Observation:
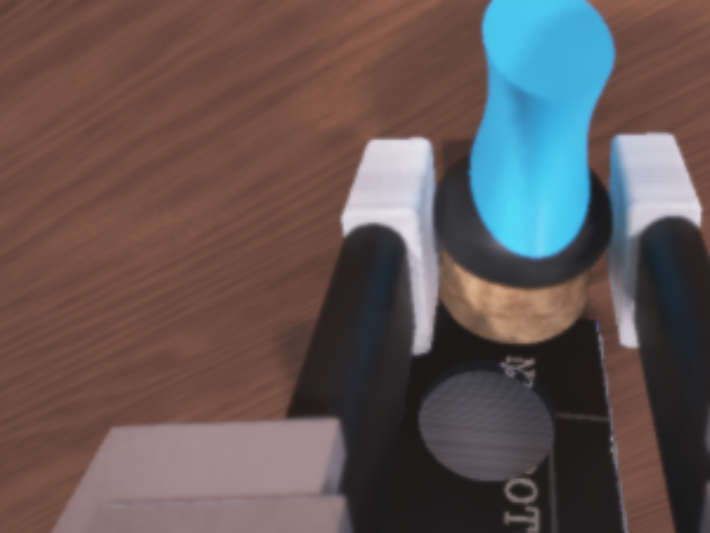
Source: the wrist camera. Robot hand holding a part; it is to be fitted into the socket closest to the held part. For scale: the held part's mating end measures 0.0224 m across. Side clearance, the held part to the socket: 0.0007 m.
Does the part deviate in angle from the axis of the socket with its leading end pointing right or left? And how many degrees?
Right, 3.1°
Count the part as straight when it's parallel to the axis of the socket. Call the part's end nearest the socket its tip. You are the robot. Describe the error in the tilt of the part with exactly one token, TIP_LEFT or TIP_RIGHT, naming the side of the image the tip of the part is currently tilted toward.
TIP_RIGHT
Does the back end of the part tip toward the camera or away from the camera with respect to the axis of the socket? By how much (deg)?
Away, 1.2°
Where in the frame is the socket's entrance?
(488, 415)
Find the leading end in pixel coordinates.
(512, 290)
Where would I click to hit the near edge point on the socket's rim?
(475, 479)
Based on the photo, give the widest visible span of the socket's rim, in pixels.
138 px
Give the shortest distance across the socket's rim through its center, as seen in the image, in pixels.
120 px
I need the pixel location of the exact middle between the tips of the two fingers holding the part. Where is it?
(523, 204)
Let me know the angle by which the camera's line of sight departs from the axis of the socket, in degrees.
38.3°
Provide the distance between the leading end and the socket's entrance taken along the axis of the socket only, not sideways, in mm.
29.4 mm
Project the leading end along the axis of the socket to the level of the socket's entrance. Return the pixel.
(486, 419)
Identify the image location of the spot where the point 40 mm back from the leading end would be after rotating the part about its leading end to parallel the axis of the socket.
(561, 54)
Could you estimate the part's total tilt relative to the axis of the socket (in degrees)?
3.4°
